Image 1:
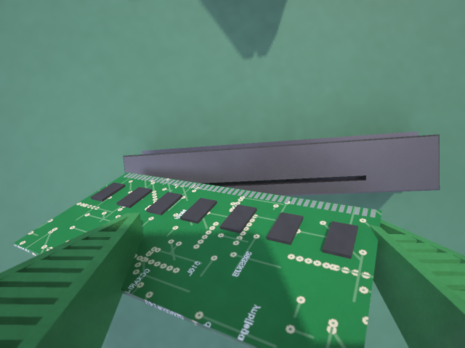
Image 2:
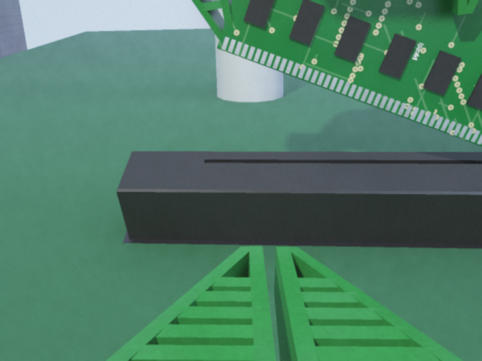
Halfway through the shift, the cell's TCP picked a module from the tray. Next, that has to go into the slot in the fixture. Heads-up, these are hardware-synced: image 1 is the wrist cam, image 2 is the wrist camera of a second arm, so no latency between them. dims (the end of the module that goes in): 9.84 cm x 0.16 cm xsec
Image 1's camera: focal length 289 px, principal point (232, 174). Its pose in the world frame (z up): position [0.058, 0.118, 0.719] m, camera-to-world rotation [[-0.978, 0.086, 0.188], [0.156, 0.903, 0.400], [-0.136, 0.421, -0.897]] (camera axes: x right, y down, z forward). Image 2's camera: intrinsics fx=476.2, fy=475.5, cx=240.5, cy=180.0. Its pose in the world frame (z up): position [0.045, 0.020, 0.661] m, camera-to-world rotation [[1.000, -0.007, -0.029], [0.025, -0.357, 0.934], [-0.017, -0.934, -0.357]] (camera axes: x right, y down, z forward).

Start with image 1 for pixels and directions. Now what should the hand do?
Tilt the module's tail end 19° right and 23° up in the image, pivoting on its leading end. Twist it 4° counterclockwise, as seen from its tail end. Move the module 3.3 mm right and 1.0 mm down in the image. Then guide it straight in.
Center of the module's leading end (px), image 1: (226, 188)
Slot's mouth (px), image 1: (243, 183)
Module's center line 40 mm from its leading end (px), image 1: (149, 269)
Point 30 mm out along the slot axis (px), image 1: (231, 195)
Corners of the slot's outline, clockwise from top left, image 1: (141, 186), (360, 175), (360, 180), (141, 190)
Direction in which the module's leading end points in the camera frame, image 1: [0.46, -0.46, 0.76]
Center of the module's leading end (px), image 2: (371, 105)
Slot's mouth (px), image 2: (351, 161)
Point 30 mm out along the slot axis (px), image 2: (362, 80)
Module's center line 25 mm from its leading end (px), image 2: (407, 23)
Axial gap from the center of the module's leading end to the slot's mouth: 22.5 mm
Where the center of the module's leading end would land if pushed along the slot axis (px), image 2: (361, 164)
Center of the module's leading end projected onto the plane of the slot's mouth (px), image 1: (235, 180)
